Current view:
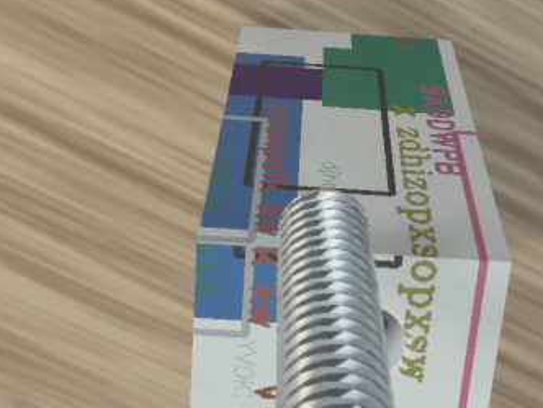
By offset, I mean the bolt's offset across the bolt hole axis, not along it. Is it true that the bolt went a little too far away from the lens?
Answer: No
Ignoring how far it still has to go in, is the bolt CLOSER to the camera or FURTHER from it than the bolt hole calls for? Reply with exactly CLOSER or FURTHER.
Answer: CLOSER
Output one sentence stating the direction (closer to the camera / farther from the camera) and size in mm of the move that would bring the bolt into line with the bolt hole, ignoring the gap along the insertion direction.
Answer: Move it 20.5 mm farther from the camera.
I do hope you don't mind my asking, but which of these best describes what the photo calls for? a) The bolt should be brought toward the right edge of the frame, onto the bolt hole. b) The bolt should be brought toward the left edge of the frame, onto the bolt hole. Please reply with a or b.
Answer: a
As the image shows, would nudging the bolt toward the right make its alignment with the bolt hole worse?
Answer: No
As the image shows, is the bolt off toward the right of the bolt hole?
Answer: No
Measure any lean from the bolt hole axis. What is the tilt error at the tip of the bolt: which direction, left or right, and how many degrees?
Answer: Left, 3°
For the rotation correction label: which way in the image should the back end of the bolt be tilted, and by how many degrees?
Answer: Left, 3°
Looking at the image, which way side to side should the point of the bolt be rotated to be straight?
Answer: Right
